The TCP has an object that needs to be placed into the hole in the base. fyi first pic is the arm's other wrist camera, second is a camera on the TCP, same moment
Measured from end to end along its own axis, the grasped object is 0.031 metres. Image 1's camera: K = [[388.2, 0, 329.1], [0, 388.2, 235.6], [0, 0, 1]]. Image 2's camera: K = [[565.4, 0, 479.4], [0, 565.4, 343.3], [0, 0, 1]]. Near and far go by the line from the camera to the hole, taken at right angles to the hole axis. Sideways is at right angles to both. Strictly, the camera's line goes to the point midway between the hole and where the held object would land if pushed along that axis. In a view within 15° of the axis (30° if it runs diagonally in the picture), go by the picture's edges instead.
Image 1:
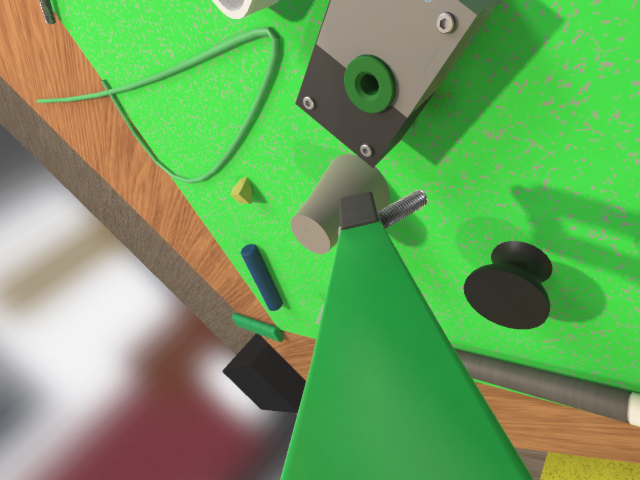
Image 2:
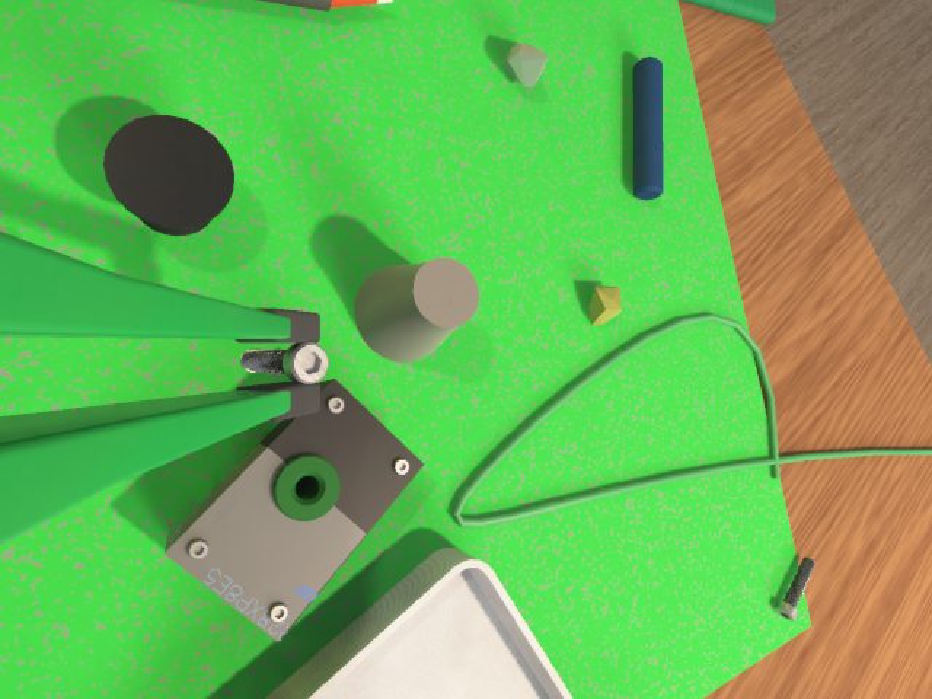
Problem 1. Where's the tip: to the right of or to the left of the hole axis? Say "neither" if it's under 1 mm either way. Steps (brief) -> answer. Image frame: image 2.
Tip at (251, 360), hole at (308, 488)
Gap along the axis ≈ 7.9 mm
Pushed straight in, it lands at (248, 362)
Its miss has a component of 65.5 px to the left
Scale that way ≈ 3.84 px/mm
Offset = 65.5 / 3.84 = 17.1 mm
Answer: Left

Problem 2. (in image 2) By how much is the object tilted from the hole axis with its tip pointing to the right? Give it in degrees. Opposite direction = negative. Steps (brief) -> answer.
Tip at (251, 360)
30 mm back along its center line: (309, 363)
If it were straight, that would be at (264, 348)
The difference has a component of 46.6 px to the right
At about 4.83 px/mm, that's 46.6 / 4.83 = 9.6 mm
Its tail end leans asin(9.6 / 30) = 19° that way, so its tip points to the left
Answer: -19

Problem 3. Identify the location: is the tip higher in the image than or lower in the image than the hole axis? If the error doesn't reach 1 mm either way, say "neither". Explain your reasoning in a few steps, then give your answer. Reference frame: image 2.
Tip at (251, 360), hole at (308, 488)
Gap along the axis ≈ 7.9 mm
Pushed straight in, it lands at (248, 362)
Its miss has a component of 126.2 px toward the top of the picture
Scale that way ≈ 3.69 px/mm
Offset = 126.2 / 3.69 = 34.2 mm
Answer: Higher

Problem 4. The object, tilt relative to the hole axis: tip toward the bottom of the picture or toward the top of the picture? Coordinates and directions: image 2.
Up

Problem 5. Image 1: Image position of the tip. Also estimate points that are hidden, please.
(421, 197)

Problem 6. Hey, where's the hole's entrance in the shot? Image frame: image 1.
(367, 86)

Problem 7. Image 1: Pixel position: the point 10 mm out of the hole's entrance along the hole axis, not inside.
(350, 99)

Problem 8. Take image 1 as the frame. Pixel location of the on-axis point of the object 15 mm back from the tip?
(387, 217)

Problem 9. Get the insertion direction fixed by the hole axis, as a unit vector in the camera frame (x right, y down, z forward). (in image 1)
[0.57, -0.60, 0.56]

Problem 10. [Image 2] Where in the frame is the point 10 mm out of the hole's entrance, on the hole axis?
(315, 492)

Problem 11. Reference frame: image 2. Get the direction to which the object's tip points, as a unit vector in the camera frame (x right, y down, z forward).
[-0.71, 0.00, 0.70]

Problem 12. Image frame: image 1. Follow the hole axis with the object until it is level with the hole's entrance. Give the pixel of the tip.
(431, 184)
